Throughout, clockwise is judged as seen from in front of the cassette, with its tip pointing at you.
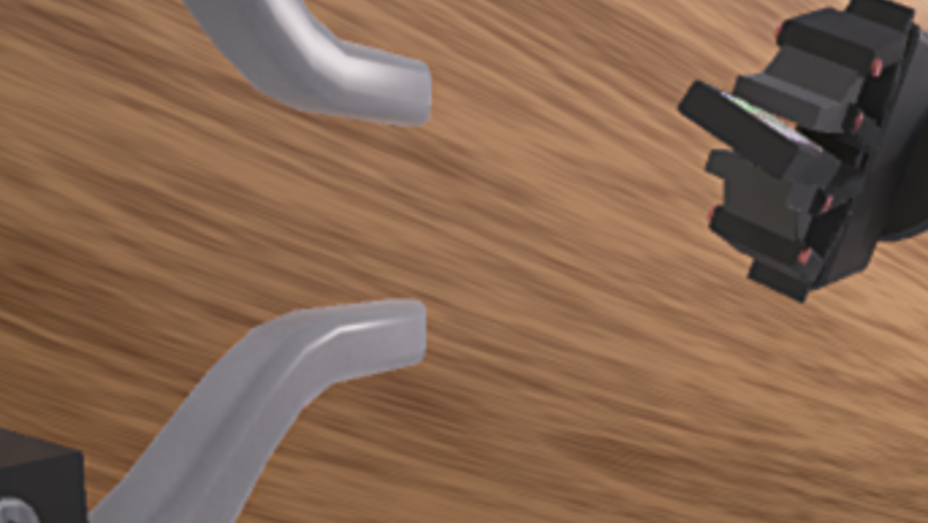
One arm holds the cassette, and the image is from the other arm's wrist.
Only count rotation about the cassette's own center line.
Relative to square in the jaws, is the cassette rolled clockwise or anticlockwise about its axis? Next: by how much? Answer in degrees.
Clockwise, 12°

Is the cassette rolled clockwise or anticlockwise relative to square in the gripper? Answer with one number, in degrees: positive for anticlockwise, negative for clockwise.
-12
